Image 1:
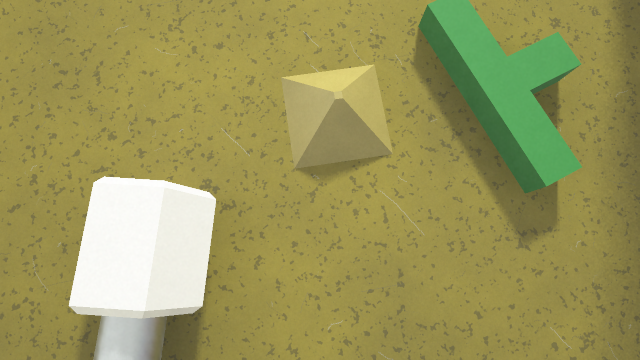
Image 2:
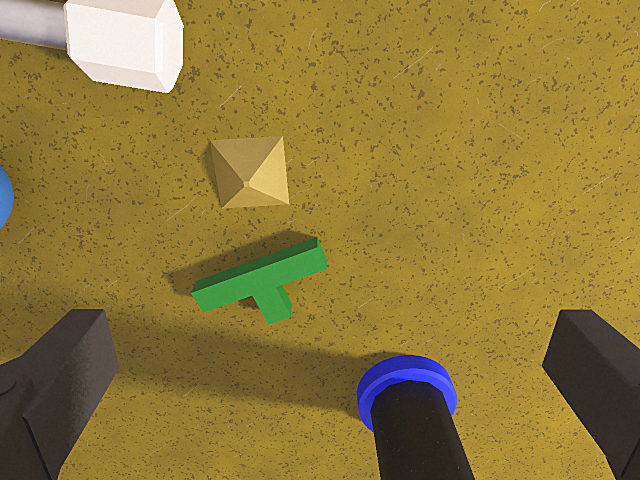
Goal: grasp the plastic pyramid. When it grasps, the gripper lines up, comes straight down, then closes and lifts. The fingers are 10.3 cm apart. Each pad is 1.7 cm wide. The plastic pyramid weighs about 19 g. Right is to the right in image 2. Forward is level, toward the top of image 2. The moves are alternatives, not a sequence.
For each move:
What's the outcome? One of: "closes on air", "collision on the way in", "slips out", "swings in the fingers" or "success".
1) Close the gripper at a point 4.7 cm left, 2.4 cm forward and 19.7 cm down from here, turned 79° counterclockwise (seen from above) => collision on the way in
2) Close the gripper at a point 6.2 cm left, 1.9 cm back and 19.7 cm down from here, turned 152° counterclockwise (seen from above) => slips out
